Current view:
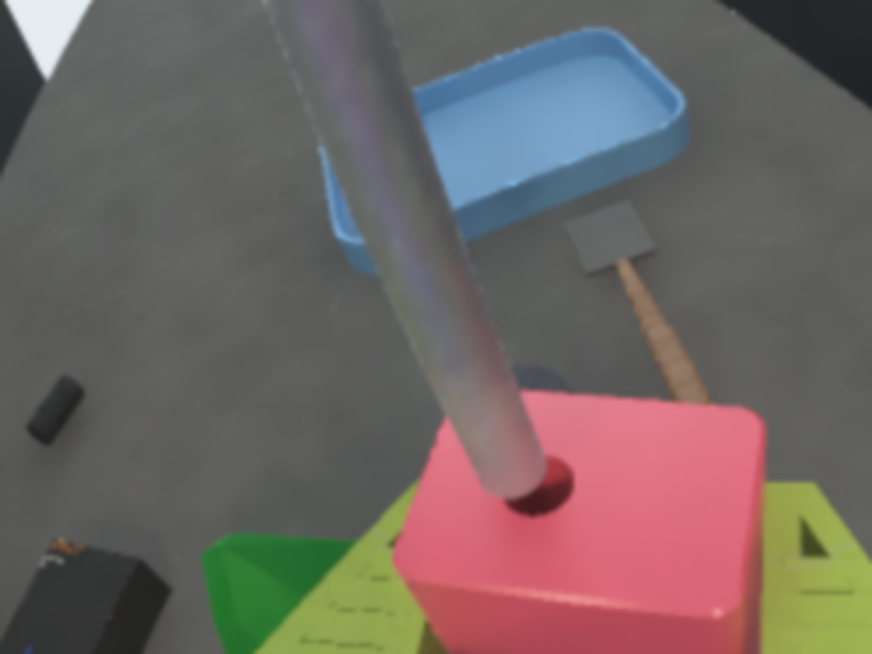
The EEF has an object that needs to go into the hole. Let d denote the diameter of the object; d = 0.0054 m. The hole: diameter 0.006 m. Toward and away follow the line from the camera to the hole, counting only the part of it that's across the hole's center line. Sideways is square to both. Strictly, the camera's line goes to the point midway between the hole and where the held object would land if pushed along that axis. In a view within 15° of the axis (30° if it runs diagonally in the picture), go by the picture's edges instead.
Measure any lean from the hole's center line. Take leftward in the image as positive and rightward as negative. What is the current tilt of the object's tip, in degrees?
-3°
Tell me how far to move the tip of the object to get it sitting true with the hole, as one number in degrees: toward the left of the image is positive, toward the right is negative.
3°
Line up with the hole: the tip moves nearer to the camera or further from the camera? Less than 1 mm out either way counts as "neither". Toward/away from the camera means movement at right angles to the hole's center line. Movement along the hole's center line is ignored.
neither
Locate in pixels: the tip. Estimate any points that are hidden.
(512, 468)
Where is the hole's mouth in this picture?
(537, 485)
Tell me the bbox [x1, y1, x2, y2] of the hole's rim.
[500, 455, 574, 516]
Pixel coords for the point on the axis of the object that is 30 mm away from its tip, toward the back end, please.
(375, 142)
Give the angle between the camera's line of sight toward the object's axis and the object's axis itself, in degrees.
38°
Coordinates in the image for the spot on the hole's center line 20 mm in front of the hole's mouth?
(479, 294)
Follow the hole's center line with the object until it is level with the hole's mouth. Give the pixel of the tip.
(520, 491)
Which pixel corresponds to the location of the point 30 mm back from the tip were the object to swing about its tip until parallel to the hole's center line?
(406, 124)
